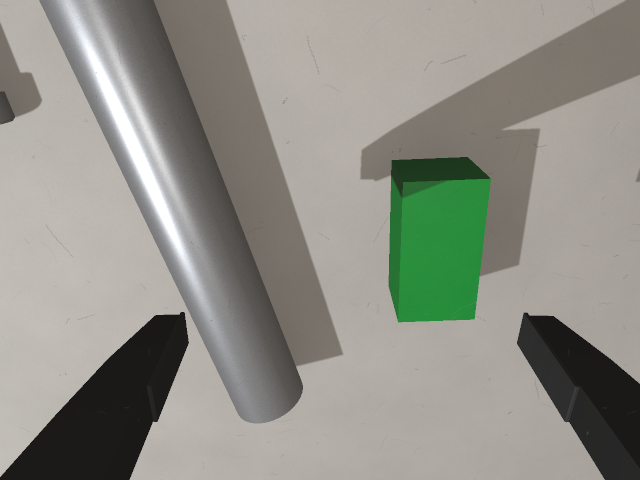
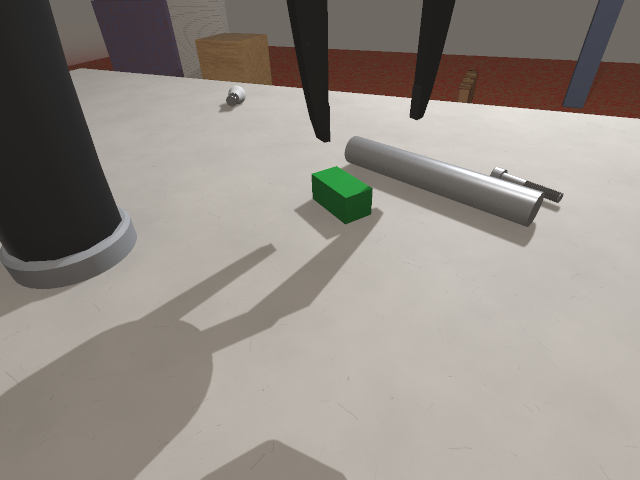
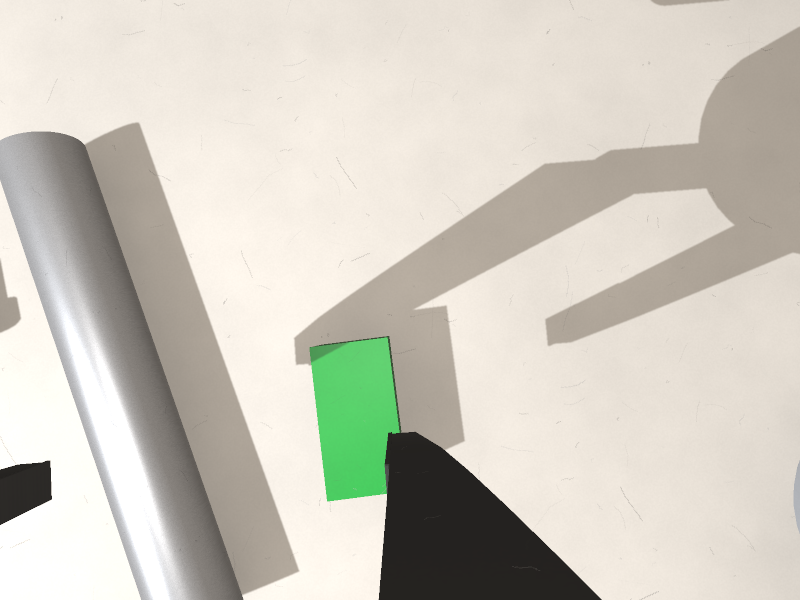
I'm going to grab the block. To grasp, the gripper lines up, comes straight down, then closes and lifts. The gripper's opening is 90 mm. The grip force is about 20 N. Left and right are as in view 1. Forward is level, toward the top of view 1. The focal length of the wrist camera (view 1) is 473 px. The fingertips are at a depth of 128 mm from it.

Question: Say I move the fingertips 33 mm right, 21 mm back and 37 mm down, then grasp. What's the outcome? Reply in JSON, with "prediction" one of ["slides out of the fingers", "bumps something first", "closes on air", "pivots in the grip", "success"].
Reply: {"prediction": "closes on air"}
